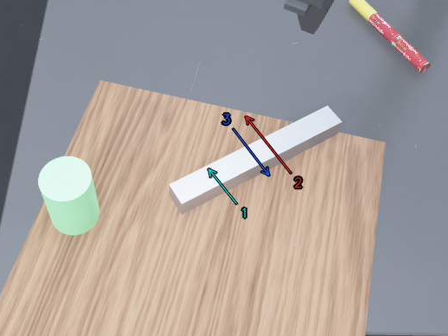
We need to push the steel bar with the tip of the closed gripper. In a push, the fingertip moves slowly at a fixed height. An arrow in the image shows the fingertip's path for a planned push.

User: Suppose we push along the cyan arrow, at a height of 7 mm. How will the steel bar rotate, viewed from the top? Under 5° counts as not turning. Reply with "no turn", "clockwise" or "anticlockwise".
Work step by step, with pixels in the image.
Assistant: The push goes from (236, 203) to (208, 169).
In the image, it goes mostly up.
The center of mass is at (257, 157).
The push's line passes left of the center of mass.
Pushing up, left of the center of mass, turns it clockwise.
Answer: clockwise
